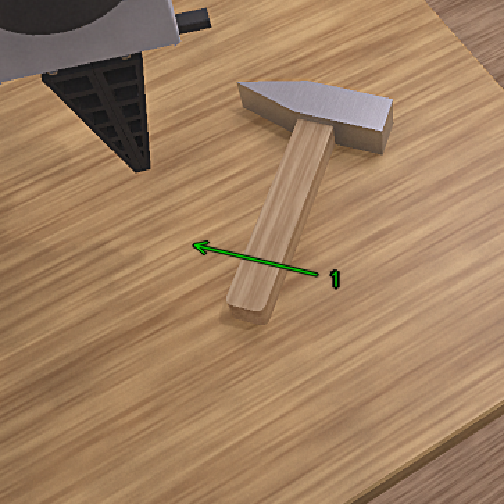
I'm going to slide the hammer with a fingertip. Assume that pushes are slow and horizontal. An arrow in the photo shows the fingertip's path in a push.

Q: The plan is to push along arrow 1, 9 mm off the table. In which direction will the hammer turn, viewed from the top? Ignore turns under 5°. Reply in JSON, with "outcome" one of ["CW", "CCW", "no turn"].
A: {"outcome": "CW"}
